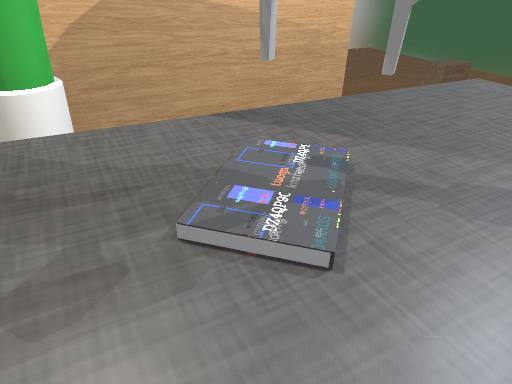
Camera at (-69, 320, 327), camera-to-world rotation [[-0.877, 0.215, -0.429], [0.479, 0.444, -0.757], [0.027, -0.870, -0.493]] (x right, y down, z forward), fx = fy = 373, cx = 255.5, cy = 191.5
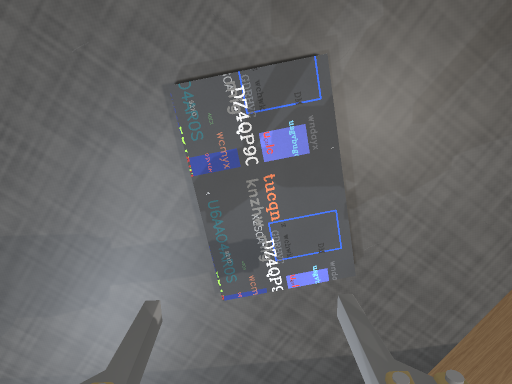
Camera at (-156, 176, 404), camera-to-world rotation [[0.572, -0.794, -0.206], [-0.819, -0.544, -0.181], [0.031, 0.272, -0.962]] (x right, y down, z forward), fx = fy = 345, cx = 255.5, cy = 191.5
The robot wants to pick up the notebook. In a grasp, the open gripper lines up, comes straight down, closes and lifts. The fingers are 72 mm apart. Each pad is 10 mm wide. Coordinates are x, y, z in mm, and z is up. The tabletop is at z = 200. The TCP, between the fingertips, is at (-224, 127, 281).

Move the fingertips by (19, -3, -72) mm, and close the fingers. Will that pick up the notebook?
No.

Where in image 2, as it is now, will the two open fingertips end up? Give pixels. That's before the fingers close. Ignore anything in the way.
(209, 217) and (329, 214)

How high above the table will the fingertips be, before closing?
9 mm
